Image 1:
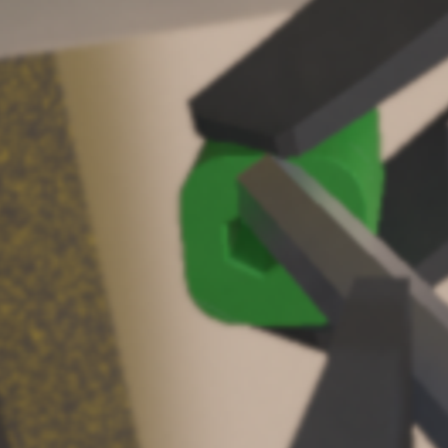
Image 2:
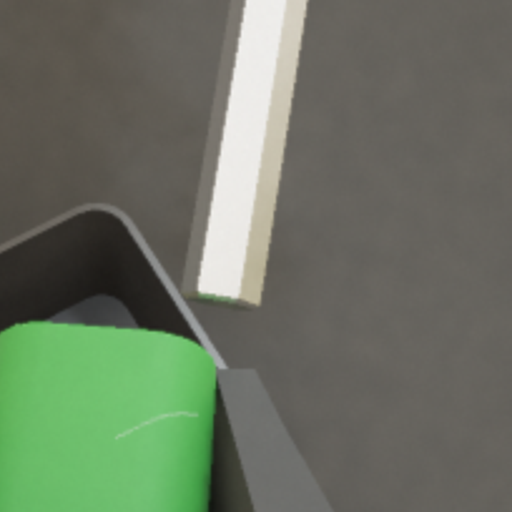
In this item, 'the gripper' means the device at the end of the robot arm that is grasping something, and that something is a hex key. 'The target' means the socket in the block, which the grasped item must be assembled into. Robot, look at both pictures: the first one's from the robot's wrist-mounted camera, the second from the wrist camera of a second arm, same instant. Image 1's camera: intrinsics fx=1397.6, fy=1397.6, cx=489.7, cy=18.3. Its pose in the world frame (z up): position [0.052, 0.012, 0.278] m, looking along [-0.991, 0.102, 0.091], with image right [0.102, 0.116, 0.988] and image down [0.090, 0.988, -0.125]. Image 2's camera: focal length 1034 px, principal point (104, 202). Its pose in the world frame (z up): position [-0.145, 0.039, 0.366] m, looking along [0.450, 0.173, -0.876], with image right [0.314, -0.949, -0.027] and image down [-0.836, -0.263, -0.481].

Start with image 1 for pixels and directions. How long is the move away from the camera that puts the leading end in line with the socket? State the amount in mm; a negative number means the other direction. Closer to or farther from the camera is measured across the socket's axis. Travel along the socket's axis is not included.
10.9
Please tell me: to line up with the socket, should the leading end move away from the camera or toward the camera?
away
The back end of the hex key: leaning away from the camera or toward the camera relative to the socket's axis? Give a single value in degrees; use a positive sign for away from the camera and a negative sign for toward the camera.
-13.4
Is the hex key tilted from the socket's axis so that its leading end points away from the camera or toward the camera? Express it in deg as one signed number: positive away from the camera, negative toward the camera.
13.4
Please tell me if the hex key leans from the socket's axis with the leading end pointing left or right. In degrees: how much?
left, 19.2 degrees
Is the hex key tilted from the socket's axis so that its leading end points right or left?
left
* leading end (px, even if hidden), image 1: (268, 188)
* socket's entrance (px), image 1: (259, 241)
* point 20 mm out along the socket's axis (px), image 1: (233, 324)
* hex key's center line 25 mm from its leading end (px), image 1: (336, 260)
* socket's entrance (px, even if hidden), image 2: (111, 384)
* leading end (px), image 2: (219, 303)
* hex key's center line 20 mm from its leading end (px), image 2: (248, 123)
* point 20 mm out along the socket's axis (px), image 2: (134, 225)
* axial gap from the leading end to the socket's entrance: 8.9 mm
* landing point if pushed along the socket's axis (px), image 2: (212, 380)
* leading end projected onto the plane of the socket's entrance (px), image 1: (278, 158)
